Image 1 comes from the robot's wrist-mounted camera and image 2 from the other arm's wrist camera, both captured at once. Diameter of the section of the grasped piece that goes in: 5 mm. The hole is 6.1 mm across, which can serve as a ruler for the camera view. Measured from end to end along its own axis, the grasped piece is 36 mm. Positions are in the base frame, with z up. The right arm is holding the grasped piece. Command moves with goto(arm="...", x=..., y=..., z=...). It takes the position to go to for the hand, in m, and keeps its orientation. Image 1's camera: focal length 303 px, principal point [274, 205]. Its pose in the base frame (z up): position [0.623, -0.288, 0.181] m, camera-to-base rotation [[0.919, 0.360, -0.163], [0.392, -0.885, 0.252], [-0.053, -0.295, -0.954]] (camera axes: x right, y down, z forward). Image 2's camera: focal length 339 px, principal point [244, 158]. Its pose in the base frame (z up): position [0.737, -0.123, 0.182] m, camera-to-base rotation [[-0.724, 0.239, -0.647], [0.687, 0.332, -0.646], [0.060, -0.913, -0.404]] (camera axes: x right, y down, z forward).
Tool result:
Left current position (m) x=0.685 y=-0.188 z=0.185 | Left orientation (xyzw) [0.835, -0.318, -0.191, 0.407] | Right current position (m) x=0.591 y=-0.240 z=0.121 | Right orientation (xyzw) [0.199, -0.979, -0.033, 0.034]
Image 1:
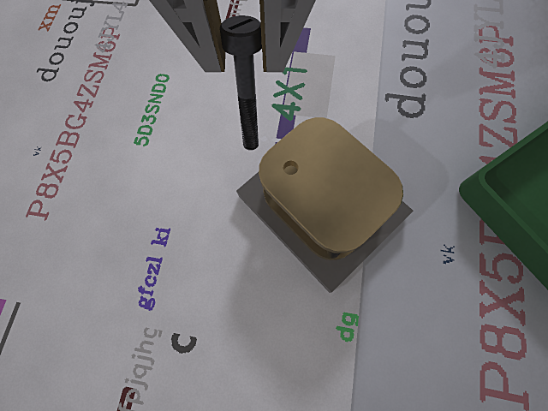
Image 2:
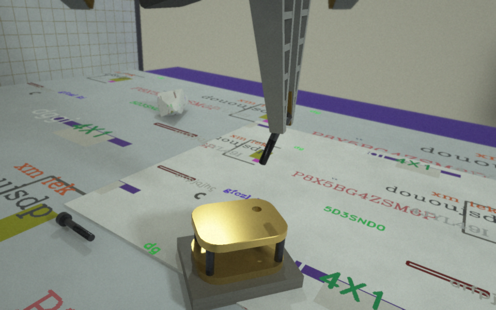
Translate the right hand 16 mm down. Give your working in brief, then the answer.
Now at x=0.591 y=-0.240 z=0.121
Move by x=0.000 y=0.000 z=-0.016
x: 0.591 + 0.000 = 0.591
y: -0.240 + 0.000 = -0.240
z: 0.121 - 0.016 = 0.105
Answer: goto(arm="right", x=0.591, y=-0.240, z=0.105)
